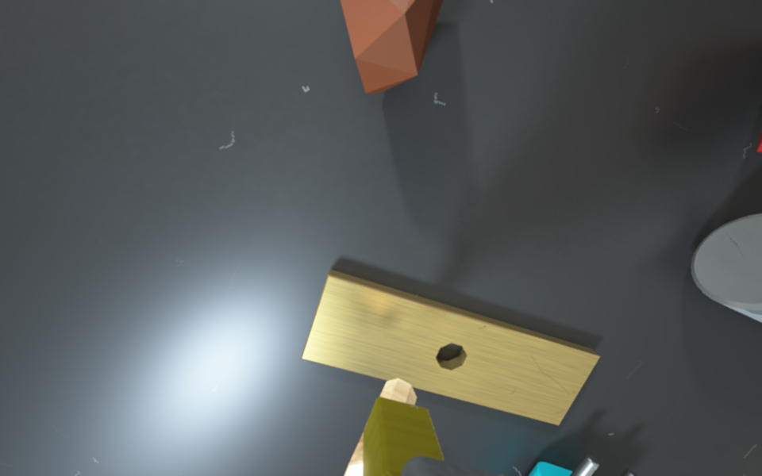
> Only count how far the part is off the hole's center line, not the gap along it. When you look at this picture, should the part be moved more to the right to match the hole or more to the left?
right
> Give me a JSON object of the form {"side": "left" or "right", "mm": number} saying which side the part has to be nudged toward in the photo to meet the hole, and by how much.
{"side": "right", "mm": 17.9}
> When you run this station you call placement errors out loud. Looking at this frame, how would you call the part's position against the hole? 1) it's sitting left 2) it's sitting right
1
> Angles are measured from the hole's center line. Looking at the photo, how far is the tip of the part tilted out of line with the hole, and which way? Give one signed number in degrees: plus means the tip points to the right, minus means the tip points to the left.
17°
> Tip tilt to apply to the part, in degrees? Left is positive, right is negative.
+17°
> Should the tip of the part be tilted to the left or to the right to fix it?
The tip should be tilted to the left.
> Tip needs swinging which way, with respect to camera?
Toward the camera.
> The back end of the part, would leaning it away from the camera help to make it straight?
Yes
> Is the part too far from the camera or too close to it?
Too close to the camera, by 8.8 mm.
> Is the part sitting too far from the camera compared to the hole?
No
